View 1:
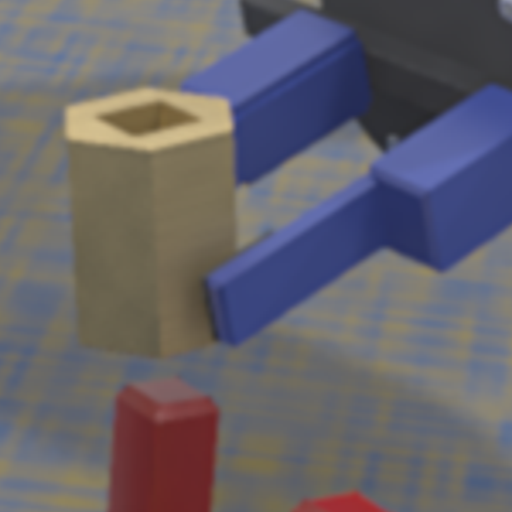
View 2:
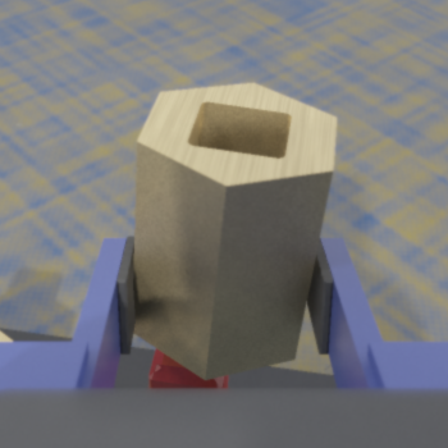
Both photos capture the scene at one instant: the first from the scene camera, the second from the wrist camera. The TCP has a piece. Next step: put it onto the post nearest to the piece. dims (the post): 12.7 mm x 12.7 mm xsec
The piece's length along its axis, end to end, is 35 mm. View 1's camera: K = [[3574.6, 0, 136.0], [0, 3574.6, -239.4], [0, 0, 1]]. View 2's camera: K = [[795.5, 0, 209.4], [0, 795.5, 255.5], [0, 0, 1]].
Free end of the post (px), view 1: (168, 390)
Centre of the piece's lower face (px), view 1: (158, 324)
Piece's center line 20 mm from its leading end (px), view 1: (152, 206)
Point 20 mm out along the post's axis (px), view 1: (178, 271)
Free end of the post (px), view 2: (191, 348)
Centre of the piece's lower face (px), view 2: (219, 316)
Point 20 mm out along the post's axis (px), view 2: (192, 266)
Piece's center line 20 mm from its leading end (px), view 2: (231, 216)
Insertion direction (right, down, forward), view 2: [-0.03, 0.72, 0.70]
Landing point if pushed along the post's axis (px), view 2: (217, 352)
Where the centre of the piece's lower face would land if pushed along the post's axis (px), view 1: (153, 380)
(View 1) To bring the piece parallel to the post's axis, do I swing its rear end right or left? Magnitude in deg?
7° right
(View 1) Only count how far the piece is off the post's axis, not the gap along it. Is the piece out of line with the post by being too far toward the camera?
No
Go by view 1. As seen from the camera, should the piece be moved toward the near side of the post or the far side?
near
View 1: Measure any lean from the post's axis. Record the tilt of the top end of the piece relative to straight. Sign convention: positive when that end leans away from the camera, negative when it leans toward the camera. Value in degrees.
-2°
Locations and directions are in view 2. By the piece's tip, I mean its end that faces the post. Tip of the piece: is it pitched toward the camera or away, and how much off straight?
Toward, 7°
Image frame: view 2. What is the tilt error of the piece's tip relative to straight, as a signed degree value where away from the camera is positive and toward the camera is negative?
-7°
